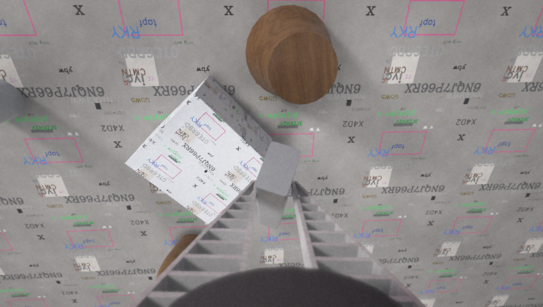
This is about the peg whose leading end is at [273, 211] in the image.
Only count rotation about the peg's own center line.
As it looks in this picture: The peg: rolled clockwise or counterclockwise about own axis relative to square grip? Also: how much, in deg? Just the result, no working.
clockwise, 18°

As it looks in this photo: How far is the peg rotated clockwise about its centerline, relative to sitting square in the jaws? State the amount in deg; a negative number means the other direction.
18

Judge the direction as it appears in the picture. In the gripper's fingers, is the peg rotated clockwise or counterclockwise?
clockwise
